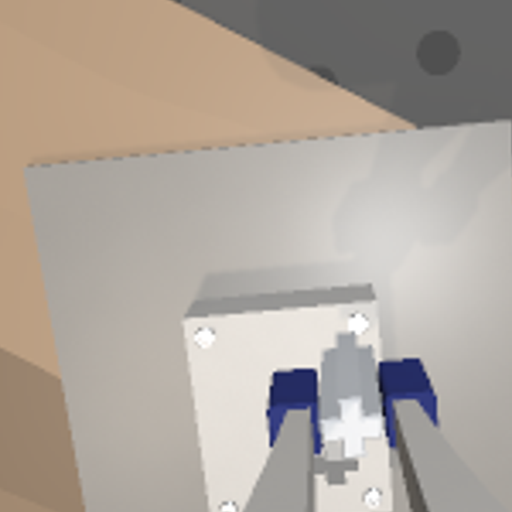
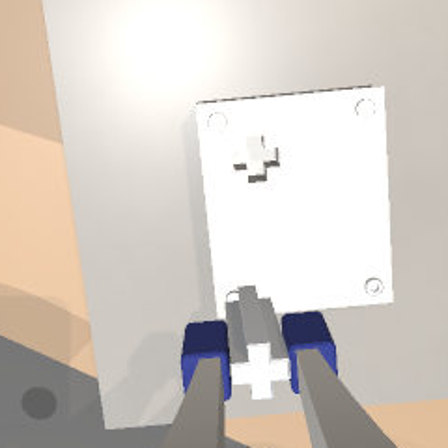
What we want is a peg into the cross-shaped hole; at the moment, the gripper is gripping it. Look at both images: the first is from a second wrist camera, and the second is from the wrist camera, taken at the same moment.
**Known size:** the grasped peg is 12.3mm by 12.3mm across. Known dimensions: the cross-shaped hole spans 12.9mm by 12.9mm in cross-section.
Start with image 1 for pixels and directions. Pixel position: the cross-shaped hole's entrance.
(334, 463)
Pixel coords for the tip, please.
(348, 355)
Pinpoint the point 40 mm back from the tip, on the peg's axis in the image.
(351, 414)
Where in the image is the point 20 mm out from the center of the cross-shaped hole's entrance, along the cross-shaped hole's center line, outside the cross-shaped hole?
(336, 496)
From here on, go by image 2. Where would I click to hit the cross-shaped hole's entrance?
(256, 159)
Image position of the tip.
(248, 307)
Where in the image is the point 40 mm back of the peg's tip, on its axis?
(258, 359)
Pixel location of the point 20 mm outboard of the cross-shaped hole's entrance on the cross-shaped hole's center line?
(259, 167)
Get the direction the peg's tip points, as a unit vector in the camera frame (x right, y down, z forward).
[-0.04, -0.25, 0.97]
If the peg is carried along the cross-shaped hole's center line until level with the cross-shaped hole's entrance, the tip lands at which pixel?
(245, 288)
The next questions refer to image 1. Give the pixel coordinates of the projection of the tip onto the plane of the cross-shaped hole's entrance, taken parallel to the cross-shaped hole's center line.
(345, 334)
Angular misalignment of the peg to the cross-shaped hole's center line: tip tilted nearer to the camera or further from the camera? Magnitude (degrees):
0 degrees
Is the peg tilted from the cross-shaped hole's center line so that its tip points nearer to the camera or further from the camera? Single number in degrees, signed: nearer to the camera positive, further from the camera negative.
0
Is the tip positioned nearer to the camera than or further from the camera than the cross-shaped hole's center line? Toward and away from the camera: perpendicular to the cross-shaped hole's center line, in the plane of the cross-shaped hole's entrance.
nearer
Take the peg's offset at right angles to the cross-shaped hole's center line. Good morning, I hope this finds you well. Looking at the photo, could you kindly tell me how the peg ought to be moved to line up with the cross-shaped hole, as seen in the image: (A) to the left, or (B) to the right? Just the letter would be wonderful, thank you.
A
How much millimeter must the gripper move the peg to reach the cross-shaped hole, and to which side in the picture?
6.1 mm to the left
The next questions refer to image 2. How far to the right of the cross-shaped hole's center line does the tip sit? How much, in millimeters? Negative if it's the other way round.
-2.7
